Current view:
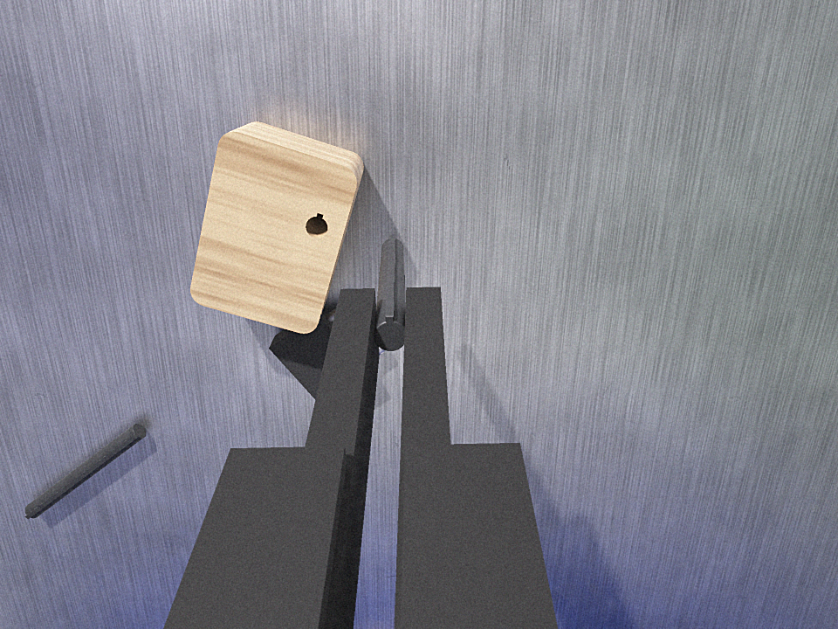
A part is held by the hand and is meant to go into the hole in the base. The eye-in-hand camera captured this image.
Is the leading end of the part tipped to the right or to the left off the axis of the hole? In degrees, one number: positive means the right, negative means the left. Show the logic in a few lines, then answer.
Leading end at x=392, y=248
50 mm back along its center line: x=391, y=297
If it were straight, that would be at x=387, y=301
The difference has a component of 2.5 px to the right
At about 3.65 px/mm, that's 2.5 / 3.65 = 0.7 mm
Its tail end leans asin(0.7 / 50) = 1° that way, so its leading end points to the left
=> -1
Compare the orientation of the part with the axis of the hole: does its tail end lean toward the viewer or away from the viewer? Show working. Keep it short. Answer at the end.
Leading end at x=392, y=248
50 mm back along its center line: x=391, y=297
If it were straight, that would be at x=387, y=301
The difference has a component of 4.5 px toward the viewer
At about 3.43 px/mm, that's 4.5 / 3.43 = 1.3 mm
Its tail end leans asin(1.3 / 50) = 1° that way, so its leading end points away from the viewer
=> Toward
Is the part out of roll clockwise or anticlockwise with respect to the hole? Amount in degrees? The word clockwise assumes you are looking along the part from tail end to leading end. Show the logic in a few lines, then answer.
Across its leading end, its midline runs from x=381, y=249 to x=403, y=248
Matched to the hole, that would run from x=382, y=245 to x=403, y=251
So it's rolled about 19° anticlockwise
=> Anticlockwise, 19°
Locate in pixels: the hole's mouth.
x=316, y=227
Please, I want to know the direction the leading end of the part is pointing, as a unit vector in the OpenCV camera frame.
[-0.03, -0.36, 0.93]
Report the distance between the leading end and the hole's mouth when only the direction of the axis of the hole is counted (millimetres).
11.3 mm
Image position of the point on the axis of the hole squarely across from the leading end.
x=312, y=235
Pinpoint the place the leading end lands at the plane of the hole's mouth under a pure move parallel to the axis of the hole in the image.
x=393, y=239
